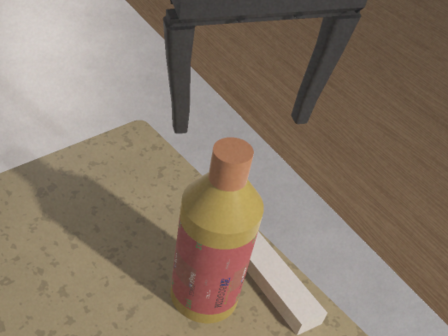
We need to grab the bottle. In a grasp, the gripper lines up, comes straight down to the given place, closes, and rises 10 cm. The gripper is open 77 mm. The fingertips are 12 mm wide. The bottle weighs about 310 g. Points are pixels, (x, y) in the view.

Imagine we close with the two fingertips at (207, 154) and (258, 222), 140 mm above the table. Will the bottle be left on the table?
No
